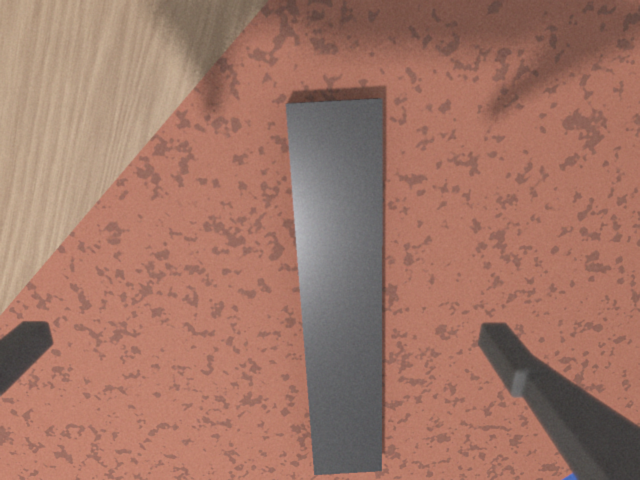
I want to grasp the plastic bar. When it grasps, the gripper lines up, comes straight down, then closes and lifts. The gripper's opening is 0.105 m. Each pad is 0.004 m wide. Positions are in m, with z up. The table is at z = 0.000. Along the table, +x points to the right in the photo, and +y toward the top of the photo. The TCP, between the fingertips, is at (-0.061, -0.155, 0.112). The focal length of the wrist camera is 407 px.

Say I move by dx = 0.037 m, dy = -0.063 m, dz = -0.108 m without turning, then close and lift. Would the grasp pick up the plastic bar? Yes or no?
Yes

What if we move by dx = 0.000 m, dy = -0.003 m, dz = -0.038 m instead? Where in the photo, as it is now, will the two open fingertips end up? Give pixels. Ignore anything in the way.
(122, 276) and (433, 278)

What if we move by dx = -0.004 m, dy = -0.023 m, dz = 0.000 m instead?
(56, 408) and (452, 407)

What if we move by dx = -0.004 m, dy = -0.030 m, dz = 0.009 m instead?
(43, 456) and (460, 453)

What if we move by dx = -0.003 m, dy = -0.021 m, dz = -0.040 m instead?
(125, 319) and (419, 320)
